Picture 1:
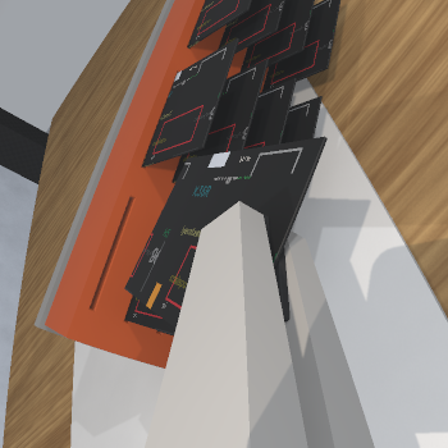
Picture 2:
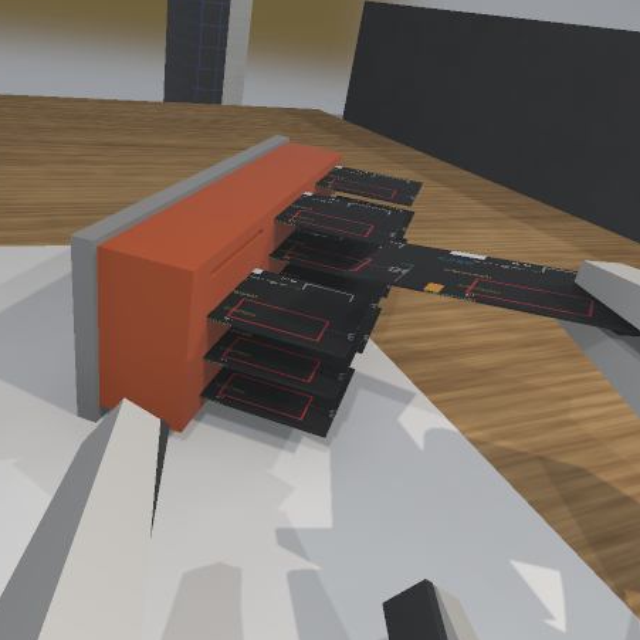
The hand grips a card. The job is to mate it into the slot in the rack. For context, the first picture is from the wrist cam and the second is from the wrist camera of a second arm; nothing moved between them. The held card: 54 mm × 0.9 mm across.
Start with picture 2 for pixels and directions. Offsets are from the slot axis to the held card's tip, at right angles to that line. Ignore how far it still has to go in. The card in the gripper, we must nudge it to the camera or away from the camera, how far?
To the camera, 7.1 mm.
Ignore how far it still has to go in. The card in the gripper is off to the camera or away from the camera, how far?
Away from the camera, 7.1 mm.
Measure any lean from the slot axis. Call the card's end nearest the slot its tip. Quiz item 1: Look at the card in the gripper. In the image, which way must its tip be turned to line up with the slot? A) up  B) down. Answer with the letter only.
A
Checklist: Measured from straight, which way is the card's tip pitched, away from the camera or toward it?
The tip is pitched 11.4° away from the camera.
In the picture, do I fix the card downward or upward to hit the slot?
Fix it downward in the picture.
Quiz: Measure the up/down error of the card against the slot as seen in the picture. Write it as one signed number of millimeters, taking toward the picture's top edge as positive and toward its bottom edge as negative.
+9.3 mm
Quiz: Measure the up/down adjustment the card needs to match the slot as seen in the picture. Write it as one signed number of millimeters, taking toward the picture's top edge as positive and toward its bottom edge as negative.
-9.3 mm
